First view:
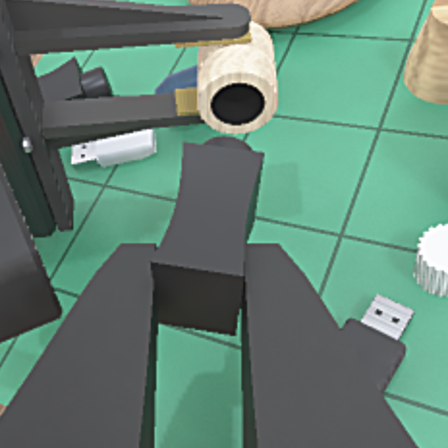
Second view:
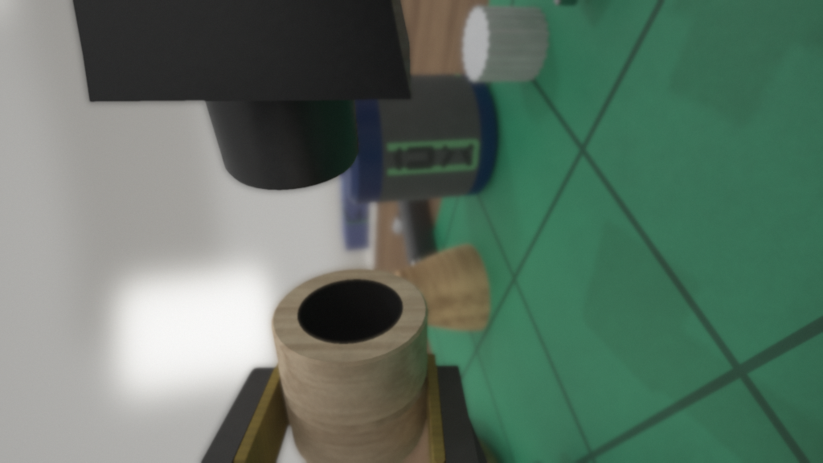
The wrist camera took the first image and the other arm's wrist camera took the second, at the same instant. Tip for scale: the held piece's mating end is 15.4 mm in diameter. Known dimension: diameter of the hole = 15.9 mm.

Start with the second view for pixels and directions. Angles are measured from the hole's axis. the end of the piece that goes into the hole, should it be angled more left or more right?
left
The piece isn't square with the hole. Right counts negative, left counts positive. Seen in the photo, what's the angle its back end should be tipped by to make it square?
-2°
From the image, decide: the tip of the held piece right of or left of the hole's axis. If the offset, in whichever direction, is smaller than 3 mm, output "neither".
Left
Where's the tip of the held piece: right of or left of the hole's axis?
Left
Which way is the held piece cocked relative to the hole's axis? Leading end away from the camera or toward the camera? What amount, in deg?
10° away
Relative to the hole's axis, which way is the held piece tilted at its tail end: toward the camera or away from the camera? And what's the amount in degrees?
10° toward
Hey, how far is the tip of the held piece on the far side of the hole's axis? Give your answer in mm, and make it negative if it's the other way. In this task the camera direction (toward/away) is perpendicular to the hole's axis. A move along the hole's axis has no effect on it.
-2.7
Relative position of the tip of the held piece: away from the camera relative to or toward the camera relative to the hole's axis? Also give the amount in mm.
2.7 mm toward
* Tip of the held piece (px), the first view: (227, 156)
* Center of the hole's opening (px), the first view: (237, 104)
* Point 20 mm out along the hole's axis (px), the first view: (240, 155)
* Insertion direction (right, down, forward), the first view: [0.02, -0.85, 0.52]
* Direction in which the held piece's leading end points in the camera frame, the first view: [0.19, -0.84, 0.51]
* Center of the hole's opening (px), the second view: (350, 308)
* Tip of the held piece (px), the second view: (294, 157)
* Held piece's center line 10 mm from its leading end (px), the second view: (277, 71)
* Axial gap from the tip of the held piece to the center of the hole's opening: 24.7 mm
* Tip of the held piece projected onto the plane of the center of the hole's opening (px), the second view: (316, 324)
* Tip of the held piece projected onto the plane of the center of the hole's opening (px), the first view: (225, 92)
